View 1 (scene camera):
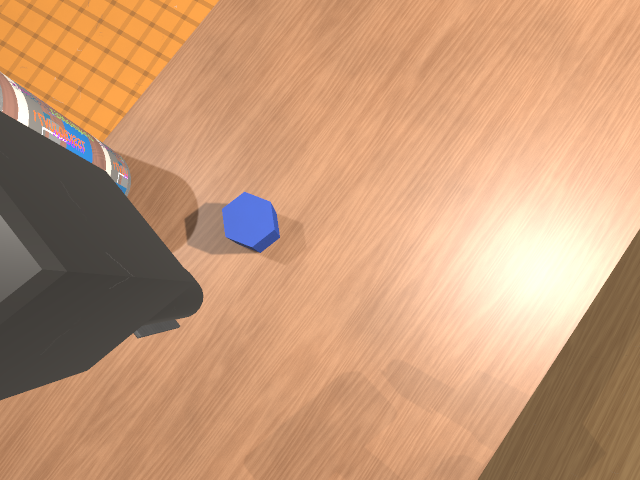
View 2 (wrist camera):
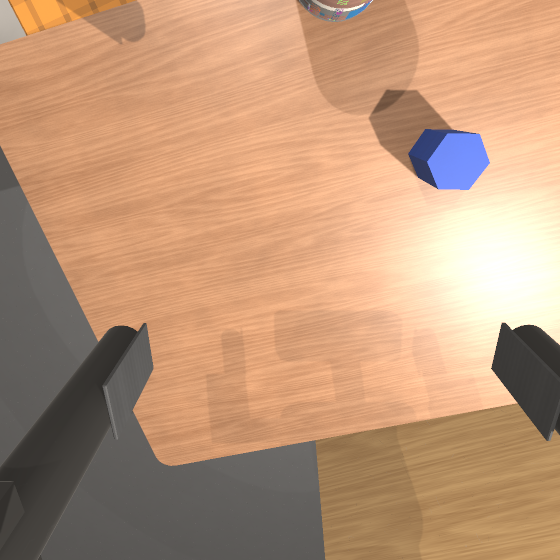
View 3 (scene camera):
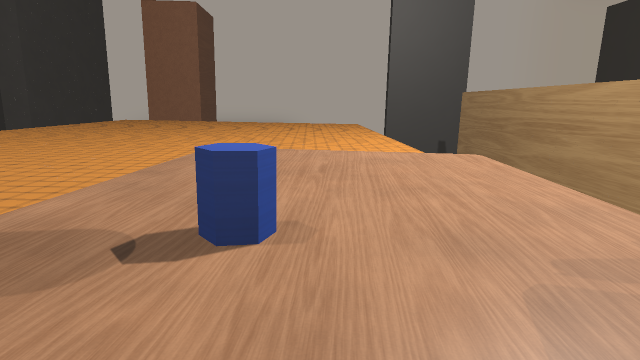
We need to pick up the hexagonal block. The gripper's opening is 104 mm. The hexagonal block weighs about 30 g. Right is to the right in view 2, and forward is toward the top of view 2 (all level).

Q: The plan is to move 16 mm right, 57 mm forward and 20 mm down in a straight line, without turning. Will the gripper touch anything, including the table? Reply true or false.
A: false
